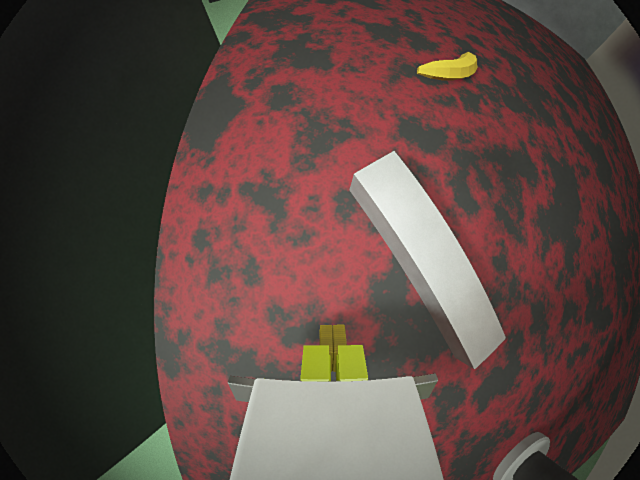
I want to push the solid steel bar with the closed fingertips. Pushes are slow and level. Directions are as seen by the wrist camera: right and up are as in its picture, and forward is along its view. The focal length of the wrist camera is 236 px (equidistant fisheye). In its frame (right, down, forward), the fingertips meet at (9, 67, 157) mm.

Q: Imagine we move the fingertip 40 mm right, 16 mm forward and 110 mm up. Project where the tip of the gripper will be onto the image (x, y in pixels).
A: (382, 183)

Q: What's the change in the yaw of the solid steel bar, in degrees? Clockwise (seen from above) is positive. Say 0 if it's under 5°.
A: 20
